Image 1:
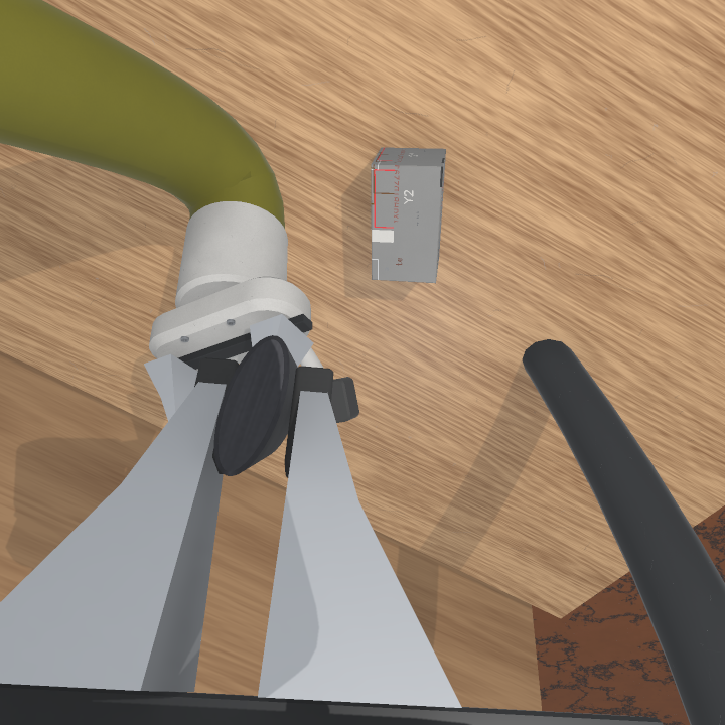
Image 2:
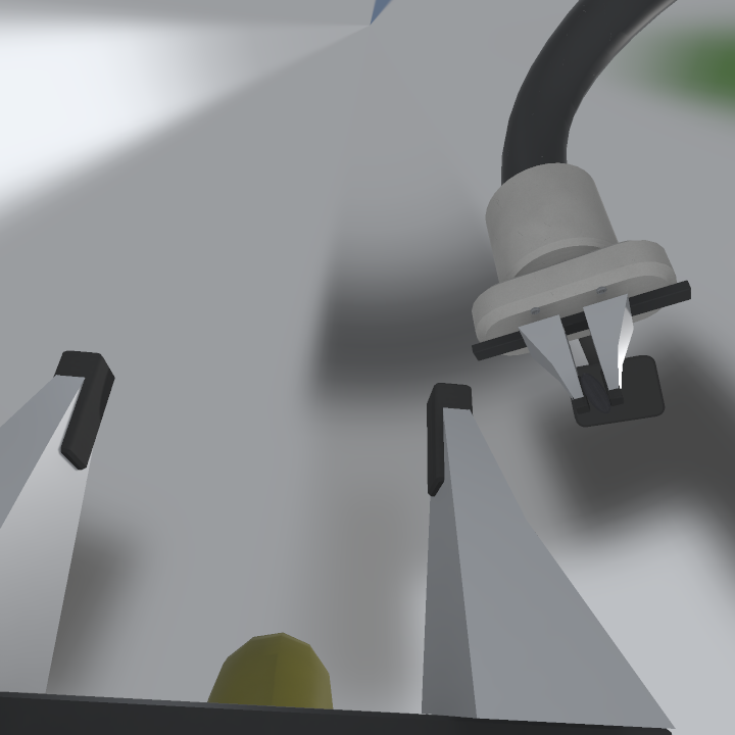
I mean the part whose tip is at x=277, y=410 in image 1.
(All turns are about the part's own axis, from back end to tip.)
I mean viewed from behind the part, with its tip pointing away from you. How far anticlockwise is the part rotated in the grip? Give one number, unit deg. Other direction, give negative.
-14
